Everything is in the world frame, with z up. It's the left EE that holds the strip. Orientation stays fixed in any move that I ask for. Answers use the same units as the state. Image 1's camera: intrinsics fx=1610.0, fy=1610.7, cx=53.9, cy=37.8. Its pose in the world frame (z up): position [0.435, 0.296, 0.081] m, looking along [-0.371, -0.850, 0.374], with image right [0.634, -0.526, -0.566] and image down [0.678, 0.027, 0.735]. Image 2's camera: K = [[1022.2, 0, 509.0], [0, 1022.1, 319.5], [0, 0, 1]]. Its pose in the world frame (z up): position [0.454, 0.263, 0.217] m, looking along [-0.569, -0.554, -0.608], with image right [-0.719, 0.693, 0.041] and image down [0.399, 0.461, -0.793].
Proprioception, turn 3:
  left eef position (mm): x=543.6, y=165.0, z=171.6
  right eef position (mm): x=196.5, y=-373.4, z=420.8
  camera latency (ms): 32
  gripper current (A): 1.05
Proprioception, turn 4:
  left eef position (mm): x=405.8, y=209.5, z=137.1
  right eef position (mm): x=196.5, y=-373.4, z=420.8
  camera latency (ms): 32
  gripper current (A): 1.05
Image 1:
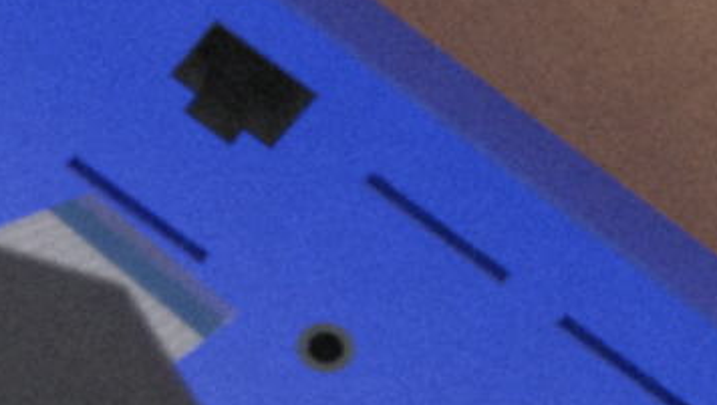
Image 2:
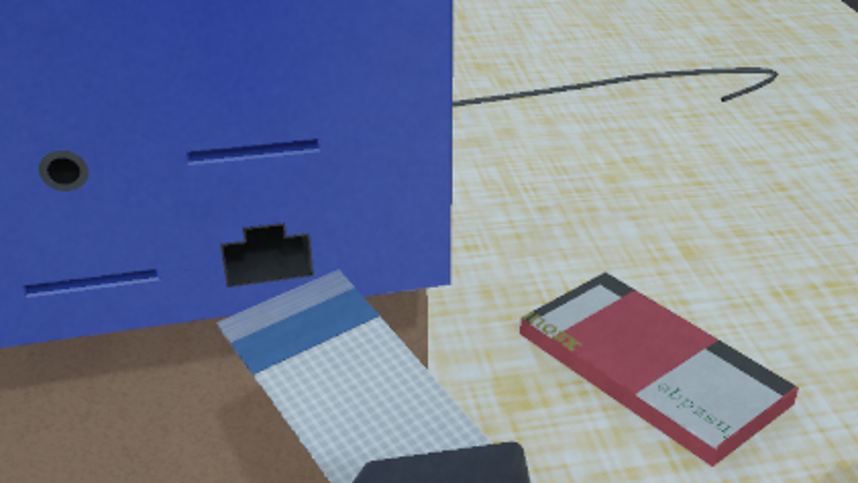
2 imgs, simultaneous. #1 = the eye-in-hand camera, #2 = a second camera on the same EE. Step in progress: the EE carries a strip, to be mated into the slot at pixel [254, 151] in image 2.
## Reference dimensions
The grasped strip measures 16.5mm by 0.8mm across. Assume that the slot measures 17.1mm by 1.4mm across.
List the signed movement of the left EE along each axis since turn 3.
x=-137.8, y=44.5, z=-34.5

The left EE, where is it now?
x=405.8, y=209.5, z=137.1

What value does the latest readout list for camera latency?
32 ms
